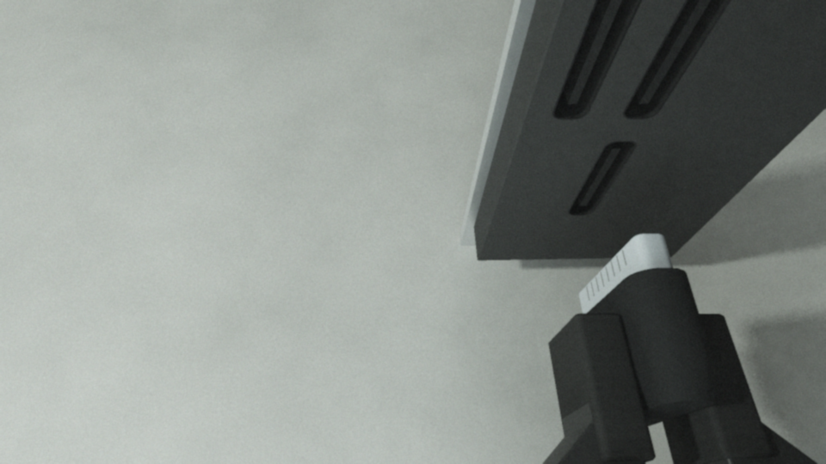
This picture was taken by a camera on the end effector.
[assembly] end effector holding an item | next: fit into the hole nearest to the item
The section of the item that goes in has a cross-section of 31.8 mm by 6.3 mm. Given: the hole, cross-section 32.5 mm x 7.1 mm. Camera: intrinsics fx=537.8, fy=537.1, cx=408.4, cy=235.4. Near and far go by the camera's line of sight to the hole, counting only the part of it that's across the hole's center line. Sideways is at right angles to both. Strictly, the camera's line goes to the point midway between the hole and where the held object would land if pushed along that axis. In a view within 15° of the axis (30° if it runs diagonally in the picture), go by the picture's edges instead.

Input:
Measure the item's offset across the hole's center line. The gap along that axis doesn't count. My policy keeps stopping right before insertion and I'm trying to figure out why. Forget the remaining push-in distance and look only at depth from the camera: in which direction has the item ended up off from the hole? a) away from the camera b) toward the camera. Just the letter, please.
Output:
b

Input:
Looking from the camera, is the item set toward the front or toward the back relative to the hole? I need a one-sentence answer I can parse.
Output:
It is set toward the front.

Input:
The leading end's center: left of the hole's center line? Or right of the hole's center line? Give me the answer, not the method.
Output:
Left

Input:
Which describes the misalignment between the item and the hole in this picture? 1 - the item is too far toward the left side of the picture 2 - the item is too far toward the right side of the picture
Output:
1

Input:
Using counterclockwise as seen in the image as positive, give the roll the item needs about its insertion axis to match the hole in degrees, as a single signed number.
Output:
4

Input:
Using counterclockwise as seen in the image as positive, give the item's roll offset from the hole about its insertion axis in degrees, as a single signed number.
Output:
-4
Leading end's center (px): [616, 267]
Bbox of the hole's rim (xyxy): [569, 141, 635, 214]
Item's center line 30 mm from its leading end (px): [650, 407]
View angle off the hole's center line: 59 degrees
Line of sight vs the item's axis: 68 degrees
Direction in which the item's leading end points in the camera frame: [-0.03, -0.88, 0.48]
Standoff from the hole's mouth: 26.4 mm
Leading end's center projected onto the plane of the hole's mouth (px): [593, 169]
